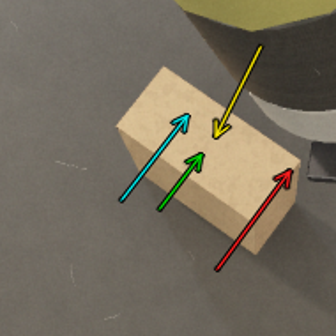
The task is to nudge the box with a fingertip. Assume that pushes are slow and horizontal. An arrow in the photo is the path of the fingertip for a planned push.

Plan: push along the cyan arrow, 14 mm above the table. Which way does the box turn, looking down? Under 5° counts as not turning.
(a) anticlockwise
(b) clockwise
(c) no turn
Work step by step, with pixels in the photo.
The push goes from (121, 200) to (187, 115).
In the photo, it goes mostly up.
The center of mass is at (212, 167). Projected to the push's height, it's at (215, 179).
The push's line passes left of the center of mass.
Pushing up, left of the center of mass, turns it clockwise.
Answer: b
